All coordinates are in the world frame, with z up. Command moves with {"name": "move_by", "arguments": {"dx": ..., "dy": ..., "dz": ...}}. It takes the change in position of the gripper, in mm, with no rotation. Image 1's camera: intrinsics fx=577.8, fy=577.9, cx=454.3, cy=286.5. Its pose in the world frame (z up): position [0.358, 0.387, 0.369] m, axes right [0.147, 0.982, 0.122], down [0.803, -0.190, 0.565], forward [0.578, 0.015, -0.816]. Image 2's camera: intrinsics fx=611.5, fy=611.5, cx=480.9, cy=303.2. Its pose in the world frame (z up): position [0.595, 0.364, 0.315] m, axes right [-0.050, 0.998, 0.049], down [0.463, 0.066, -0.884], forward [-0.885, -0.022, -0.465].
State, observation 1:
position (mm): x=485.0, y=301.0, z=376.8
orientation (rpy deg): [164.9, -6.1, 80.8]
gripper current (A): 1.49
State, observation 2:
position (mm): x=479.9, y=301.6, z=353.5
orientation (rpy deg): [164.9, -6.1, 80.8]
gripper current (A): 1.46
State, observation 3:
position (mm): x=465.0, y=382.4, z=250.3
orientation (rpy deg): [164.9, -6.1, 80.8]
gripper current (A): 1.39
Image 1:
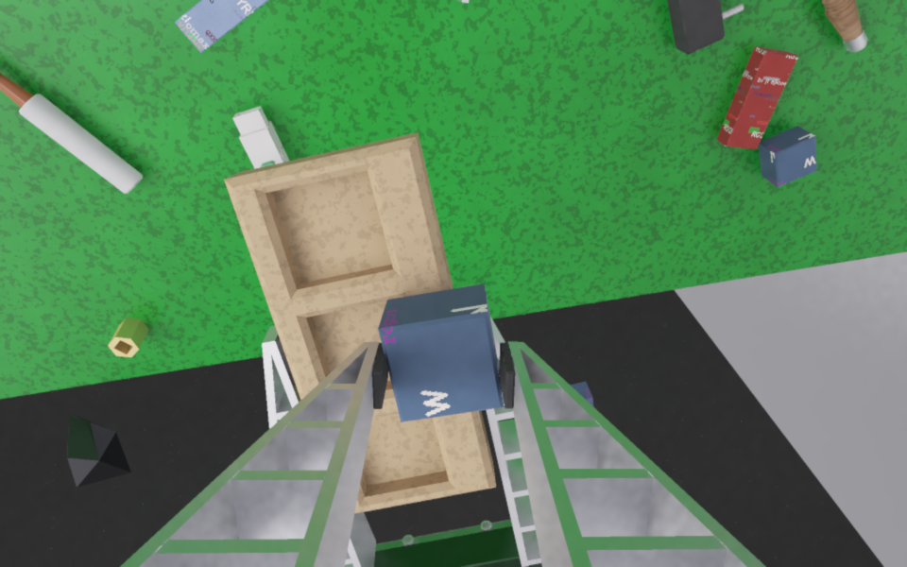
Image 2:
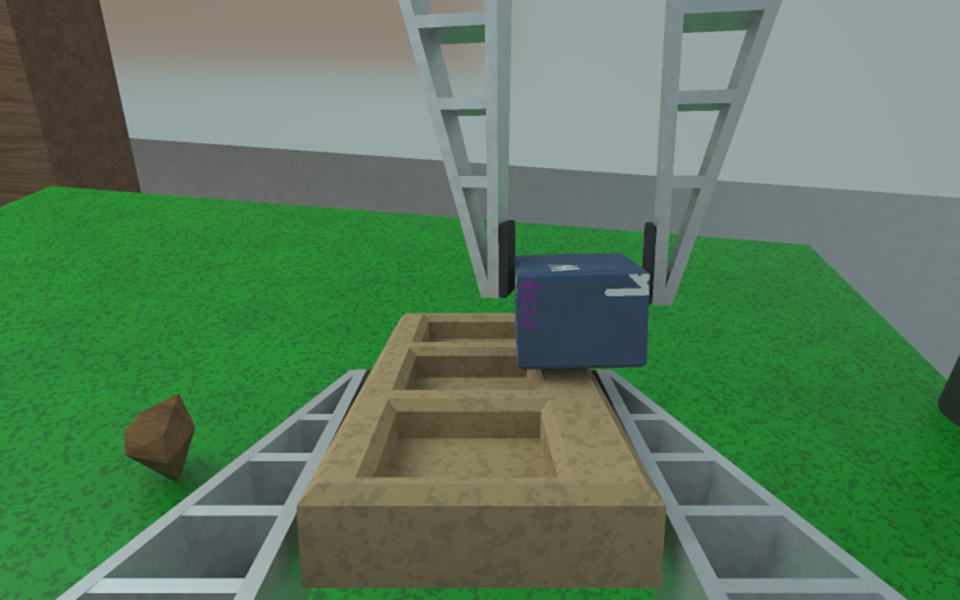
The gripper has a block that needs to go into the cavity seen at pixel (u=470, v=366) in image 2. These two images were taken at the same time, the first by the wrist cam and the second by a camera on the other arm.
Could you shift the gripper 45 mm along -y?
{"name": "move_by", "arguments": {"dx": 0.0, "dy": -45.0, "dz": 0.0}}

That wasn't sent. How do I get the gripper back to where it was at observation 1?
{"name": "move_by", "arguments": {"dx": 20.0, "dy": -81.4, "dz": 126.5}}
